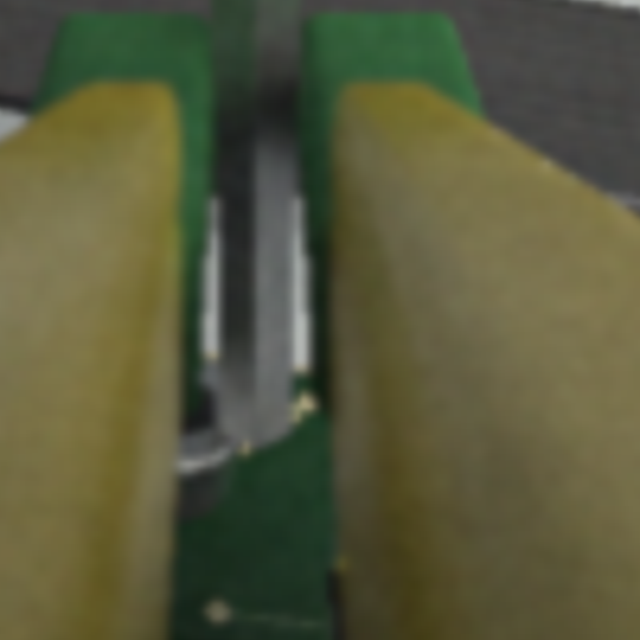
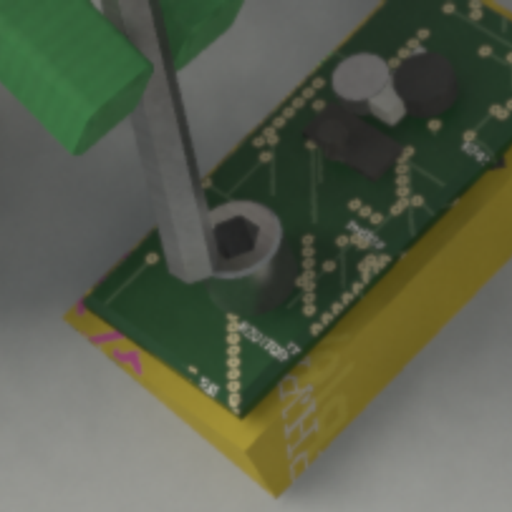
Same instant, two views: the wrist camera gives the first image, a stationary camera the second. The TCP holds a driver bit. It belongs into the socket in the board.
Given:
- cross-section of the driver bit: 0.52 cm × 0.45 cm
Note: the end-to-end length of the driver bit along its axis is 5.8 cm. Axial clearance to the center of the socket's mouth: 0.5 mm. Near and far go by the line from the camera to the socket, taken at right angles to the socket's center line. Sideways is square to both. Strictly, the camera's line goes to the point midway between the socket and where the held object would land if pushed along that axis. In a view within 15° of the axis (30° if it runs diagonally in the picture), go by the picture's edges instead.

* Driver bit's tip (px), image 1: (256, 418)
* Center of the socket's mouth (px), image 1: (177, 404)
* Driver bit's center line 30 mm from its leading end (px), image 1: (256, 103)
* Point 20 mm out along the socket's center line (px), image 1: (223, 211)
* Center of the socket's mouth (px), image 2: (234, 237)
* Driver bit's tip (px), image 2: (194, 266)
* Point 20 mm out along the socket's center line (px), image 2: (178, 112)
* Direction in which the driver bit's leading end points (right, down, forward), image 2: [0.08, 0.54, 0.83]
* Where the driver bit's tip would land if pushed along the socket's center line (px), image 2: (196, 269)
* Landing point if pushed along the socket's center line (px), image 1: (254, 422)
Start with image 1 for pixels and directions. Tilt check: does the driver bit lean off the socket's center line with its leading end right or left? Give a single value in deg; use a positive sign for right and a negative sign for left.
9
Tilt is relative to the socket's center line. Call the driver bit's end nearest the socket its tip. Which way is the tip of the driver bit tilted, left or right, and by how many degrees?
Right, 9 degrees
